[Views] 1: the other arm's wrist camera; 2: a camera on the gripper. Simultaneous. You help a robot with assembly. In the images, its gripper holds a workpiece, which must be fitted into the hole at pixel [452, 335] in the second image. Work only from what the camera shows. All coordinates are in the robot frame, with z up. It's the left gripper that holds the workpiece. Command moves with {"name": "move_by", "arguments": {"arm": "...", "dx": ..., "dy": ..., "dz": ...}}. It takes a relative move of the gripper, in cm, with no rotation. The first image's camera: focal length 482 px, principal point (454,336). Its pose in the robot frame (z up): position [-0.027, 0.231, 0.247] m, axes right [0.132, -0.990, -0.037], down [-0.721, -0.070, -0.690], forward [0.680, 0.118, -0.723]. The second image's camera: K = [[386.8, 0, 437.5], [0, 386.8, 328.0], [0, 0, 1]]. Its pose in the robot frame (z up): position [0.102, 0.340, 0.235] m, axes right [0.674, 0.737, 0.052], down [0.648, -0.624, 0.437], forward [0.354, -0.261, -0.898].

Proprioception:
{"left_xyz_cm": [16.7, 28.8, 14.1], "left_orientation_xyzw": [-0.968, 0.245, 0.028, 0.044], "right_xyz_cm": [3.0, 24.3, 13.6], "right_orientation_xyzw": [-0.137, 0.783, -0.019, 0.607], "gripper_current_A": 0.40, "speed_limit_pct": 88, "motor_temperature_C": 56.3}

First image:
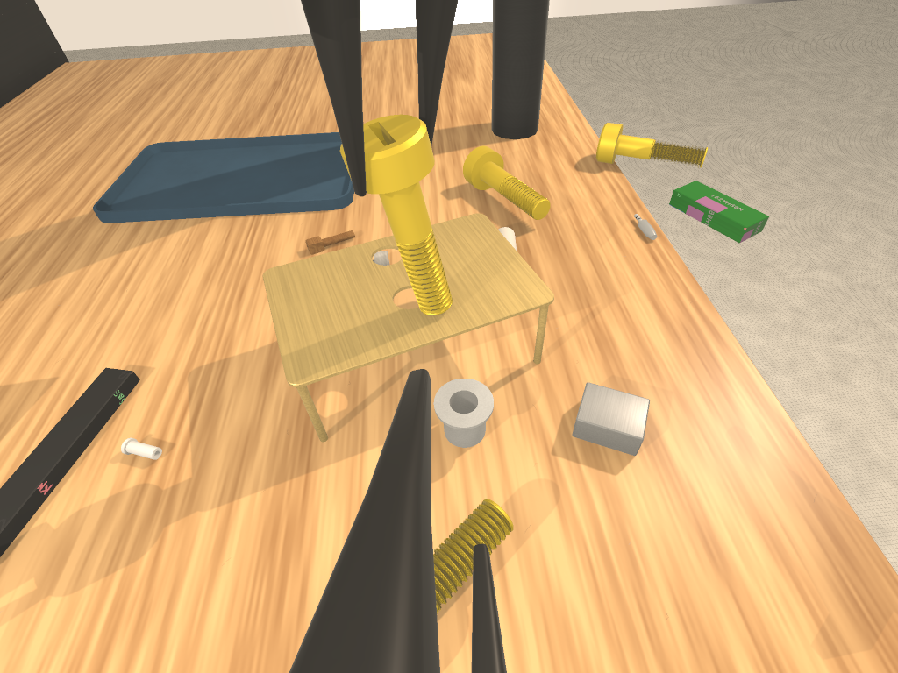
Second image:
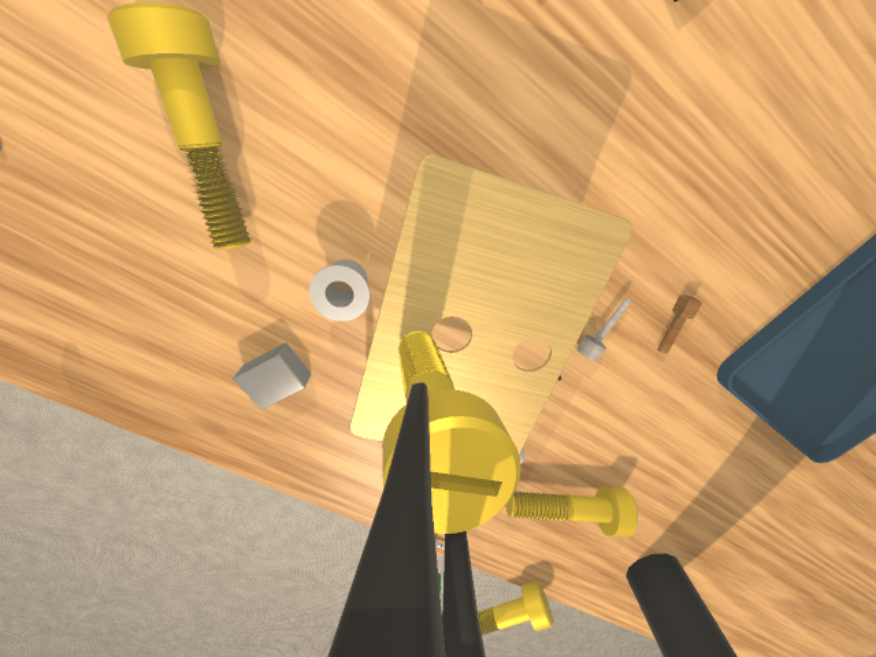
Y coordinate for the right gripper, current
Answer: 24.3

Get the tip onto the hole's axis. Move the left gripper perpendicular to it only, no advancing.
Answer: {"name": "move_by", "arguments": {"arm": "left", "dx": 0.8, "dy": 1.7, "dz": 0.0}}
